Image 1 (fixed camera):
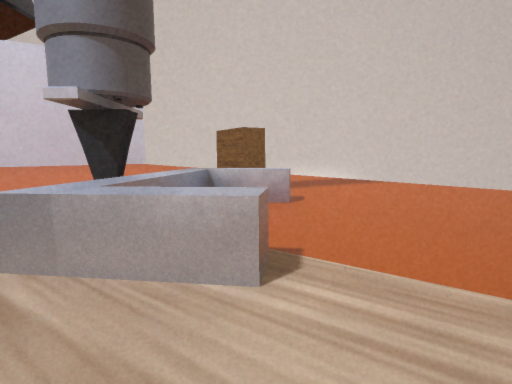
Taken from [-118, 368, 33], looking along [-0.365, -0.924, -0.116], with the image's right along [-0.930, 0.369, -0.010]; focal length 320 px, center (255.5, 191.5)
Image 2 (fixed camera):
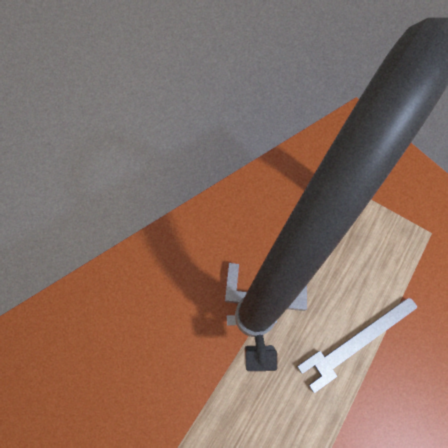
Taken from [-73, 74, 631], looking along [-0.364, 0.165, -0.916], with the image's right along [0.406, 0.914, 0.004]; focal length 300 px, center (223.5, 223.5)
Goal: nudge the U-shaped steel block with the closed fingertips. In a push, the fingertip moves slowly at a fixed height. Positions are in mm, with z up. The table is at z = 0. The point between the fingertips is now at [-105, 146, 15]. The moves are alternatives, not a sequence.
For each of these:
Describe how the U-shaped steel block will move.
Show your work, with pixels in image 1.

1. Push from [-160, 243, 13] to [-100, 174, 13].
Center of mass: [184, 196]
Path: [239, 202] to [94, 192]
Looking along the push, its line passes 15 mm left of the center of mass.
Pushing on the left turns it clockwise.
Answer: It slides, and turns clockwise by about 30° (seen from above).

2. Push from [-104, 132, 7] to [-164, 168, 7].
Center of mass: [184, 196]
Path: [107, 194] to [208, 195]
Looking along the push, its line passes 39 mm left of the center of mass.
Pushing on the left turns it clockwise.
Answer: It slides, and turns clockwise by about 20° (seen from above).

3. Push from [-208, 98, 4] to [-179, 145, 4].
Center of mass: [184, 196]
Path: [238, 187] to [221, 194]
The line of the push goes through the center of mass.
That leaves almost no lever to turn it.
Answer: It slides along with almost no turn.

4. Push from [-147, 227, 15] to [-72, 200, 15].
Center of mass: [184, 196]
Path: [201, 196] to [17, 199]
Looking along the push, its line passes 23 mm left of the center of mass.
Pushing on the left turns it clockwise.
Answer: It slides, and turns clockwise by about 30° (seen from above).

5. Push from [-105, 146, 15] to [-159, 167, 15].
Center of mass: [184, 196]
Path: [108, 184] to [199, 183]
Looking along the push, its line passes 38 mm left of the center of mass.
Pushing on the left turns it clockwise.
Answer: It slides, and turns clockwise by about 15° (seen from above).
